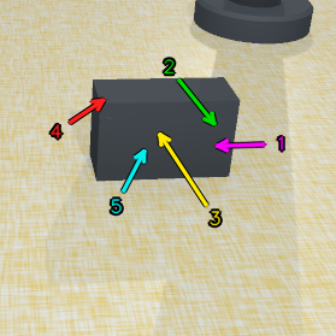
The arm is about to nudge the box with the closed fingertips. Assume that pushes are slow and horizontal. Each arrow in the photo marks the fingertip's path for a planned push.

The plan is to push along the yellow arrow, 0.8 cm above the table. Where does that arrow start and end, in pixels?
From (206, 204) to (160, 134)

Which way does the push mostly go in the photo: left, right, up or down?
up

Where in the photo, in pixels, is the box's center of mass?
(161, 128)

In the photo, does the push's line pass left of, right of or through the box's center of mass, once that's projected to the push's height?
Right of it

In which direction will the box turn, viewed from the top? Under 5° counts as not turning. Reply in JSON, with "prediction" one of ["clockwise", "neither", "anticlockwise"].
{"prediction": "anticlockwise"}
